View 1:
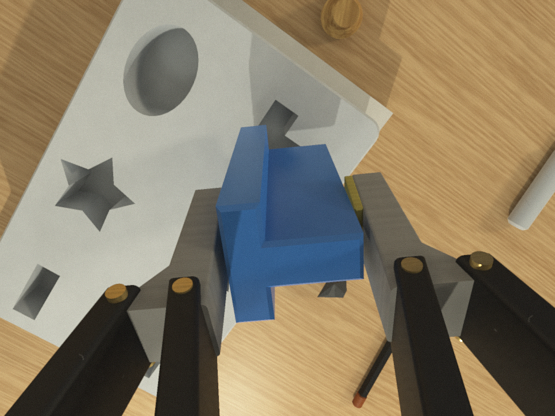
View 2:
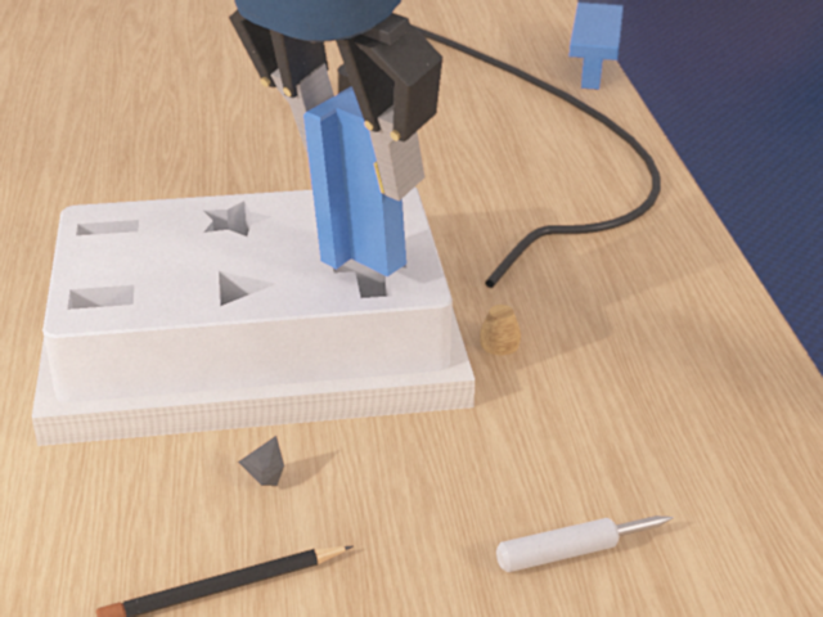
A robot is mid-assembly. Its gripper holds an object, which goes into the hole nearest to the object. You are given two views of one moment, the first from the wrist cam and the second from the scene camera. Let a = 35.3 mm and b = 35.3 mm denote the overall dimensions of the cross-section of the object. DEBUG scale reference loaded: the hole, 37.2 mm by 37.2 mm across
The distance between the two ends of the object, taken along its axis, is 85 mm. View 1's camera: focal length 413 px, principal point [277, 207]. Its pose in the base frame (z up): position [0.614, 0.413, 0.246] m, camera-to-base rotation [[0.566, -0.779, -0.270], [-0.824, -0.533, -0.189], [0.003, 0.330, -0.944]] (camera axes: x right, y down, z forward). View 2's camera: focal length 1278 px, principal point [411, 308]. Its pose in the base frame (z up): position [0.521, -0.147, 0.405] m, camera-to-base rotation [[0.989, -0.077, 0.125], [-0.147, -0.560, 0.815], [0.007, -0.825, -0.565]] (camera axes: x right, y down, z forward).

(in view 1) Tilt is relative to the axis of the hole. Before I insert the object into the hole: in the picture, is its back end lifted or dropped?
Dropped
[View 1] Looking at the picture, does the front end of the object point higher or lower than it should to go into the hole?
higher
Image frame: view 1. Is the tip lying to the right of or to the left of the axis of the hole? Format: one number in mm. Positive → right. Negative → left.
-0.1
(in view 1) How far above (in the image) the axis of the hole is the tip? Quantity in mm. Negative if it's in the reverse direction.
-0.2
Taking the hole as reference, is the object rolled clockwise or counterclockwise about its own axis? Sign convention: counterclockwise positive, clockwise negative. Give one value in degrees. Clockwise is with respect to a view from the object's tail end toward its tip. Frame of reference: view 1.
+40
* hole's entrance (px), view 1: [285, 156]
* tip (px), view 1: [286, 162]
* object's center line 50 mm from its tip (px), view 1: [290, 208]
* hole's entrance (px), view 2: [371, 276]
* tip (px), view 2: [371, 259]
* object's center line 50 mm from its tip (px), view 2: [363, 173]
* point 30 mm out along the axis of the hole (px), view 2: [371, 225]
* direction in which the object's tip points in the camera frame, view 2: [0.05, 0.79, 0.61]
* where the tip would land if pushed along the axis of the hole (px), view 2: [371, 276]
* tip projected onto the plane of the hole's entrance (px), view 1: [285, 157]
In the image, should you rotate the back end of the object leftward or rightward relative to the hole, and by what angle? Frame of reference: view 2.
Rightward, 3°
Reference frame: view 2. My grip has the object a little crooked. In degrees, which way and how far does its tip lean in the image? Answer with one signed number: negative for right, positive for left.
-3°
